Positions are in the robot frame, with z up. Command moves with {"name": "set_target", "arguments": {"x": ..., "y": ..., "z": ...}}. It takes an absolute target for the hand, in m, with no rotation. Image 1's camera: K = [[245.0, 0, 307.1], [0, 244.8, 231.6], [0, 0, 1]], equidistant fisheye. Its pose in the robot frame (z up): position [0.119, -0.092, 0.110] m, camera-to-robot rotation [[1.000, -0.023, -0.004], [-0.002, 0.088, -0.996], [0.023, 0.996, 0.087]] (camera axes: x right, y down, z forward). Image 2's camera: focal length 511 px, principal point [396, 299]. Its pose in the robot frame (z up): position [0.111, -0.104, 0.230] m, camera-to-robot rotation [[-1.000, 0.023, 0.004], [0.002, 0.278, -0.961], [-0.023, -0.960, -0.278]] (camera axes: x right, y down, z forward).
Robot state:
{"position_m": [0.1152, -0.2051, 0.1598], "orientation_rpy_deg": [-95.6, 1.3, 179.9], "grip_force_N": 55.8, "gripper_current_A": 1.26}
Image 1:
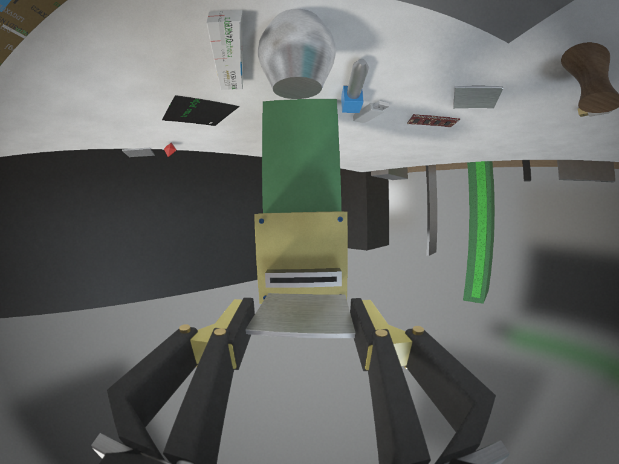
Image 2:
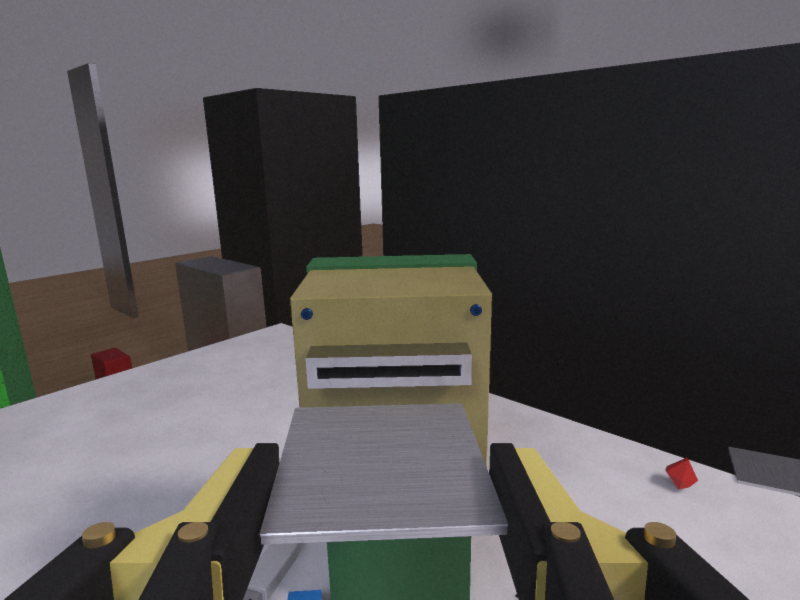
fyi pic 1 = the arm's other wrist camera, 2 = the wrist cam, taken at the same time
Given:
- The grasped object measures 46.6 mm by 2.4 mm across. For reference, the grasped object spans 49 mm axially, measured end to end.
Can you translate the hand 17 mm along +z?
{"name": "set_target", "arguments": {"x": 0.1152, "y": -0.2051, "z": 0.1768}}
